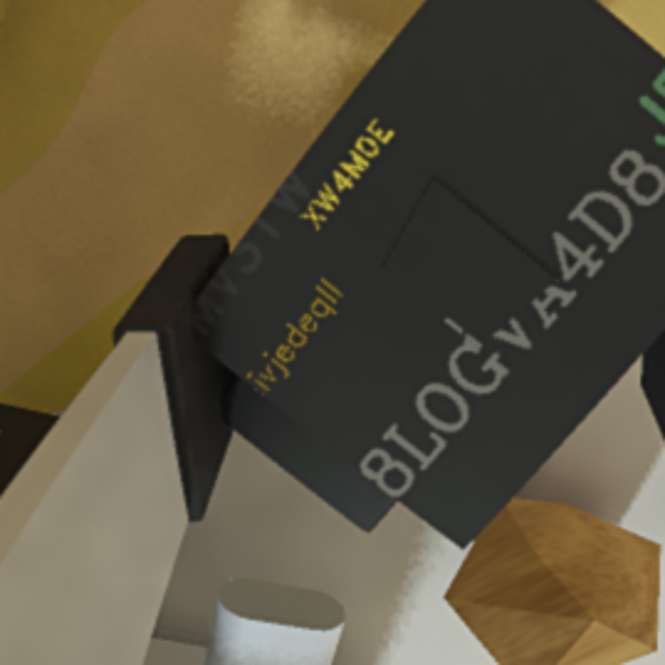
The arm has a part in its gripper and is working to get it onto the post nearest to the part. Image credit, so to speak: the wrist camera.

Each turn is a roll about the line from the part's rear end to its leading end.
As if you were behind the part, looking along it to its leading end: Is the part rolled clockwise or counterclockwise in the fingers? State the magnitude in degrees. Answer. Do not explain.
7 deg clockwise
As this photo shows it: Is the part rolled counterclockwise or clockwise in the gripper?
Clockwise
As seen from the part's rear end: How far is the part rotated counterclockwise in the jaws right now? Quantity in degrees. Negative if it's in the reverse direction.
-7
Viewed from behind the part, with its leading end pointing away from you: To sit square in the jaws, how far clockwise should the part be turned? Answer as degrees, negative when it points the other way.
-7
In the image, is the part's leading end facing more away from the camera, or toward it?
Away
